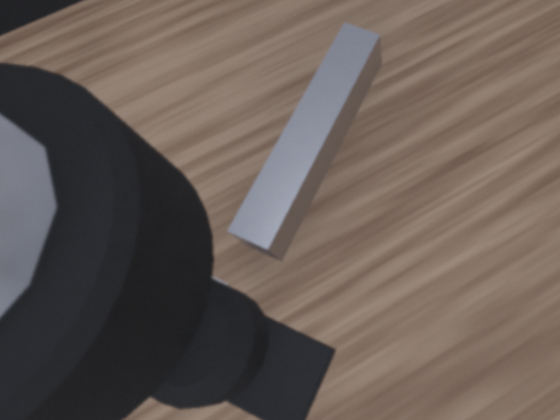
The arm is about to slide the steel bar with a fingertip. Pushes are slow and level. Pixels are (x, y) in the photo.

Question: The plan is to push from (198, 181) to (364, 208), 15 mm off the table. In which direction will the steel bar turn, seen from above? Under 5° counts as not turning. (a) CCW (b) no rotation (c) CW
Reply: a
